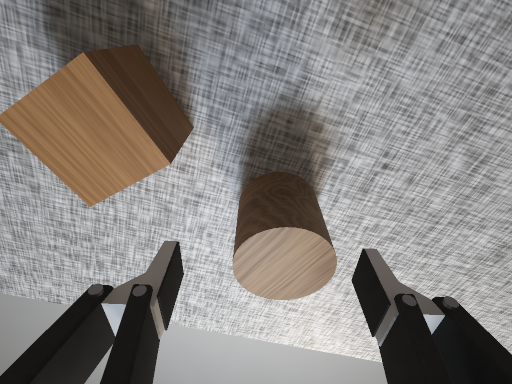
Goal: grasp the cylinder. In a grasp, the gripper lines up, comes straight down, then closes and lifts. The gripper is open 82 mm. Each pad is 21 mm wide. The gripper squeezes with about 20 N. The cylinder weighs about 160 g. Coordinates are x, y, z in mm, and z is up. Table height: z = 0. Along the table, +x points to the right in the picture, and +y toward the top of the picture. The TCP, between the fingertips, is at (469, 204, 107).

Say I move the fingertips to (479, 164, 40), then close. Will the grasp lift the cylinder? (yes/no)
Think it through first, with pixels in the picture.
Open fingertips: (224, 231) and (331, 235)
Their height above the table: 40 mm
Way in: clear.
The fingers overlap it by 31 mm from their tips.
Width at the pads: 68 mm
Once gripped, the pads press on it head-on.
Weight: about 160 g
Center of mass: (280, 232), 3 mm horizontally from the middle of where it's gripped
The pads can hold that.
Answer: yes

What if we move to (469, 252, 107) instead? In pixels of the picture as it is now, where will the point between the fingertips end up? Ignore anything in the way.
(273, 169)

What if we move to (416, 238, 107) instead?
(139, 200)

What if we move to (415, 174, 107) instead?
(165, 300)

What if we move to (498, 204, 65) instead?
(314, 209)
